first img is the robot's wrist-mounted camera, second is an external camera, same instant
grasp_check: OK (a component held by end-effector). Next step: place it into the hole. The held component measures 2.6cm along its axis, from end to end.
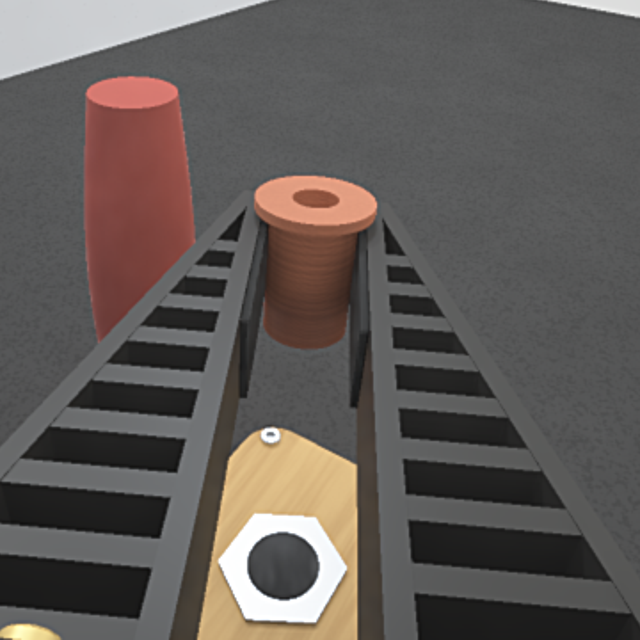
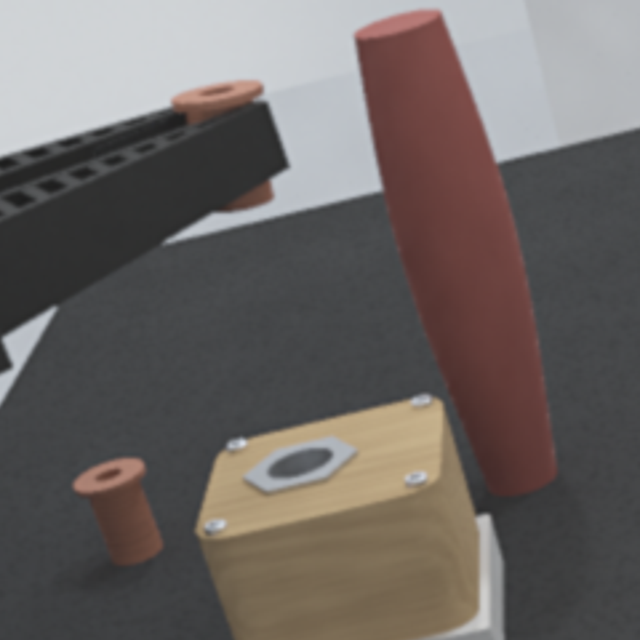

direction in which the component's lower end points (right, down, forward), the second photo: [0.15, 0.89, 0.42]
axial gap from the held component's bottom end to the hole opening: 65.3 mm
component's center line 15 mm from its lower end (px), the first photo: (310, 255)

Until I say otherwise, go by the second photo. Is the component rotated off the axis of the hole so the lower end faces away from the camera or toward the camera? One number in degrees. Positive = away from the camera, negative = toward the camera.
-1

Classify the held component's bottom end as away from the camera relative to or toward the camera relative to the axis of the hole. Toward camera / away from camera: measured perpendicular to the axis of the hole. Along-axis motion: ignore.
away

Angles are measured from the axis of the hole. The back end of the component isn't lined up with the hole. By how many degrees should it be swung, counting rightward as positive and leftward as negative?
-5°

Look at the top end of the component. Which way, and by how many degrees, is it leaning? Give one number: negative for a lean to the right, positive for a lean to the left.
-5°
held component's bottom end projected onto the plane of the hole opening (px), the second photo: (321, 453)
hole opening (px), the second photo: (300, 463)
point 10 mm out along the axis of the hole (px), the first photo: (285, 537)
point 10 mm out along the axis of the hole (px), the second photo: (288, 426)
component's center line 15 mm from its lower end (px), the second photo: (227, 139)
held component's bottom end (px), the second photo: (241, 203)
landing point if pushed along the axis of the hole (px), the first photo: (285, 541)
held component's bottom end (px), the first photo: (304, 324)

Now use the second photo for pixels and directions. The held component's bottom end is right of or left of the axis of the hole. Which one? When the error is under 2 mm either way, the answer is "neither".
right
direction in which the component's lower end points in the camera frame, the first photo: [-0.07, 0.91, 0.41]
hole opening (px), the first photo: (283, 564)
